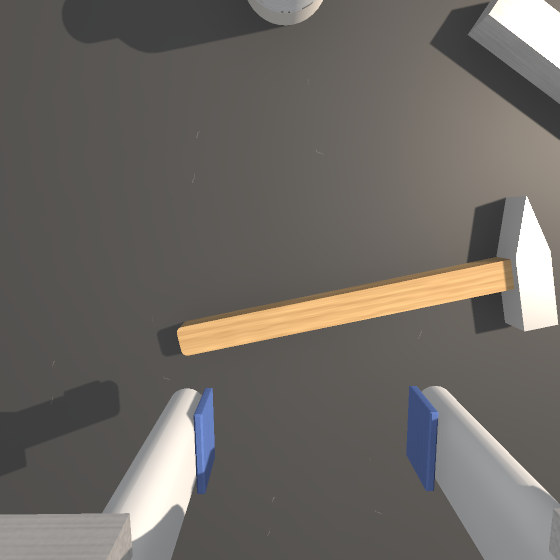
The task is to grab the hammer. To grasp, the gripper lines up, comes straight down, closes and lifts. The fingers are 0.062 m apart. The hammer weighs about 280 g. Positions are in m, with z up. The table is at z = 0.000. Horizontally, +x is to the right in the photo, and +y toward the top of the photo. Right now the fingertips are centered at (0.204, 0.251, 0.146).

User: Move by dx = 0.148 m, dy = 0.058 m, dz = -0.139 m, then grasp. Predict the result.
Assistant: It's held firmly, and lifts cleanly.

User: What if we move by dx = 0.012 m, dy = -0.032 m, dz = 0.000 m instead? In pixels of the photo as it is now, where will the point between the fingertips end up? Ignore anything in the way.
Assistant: (347, 510)
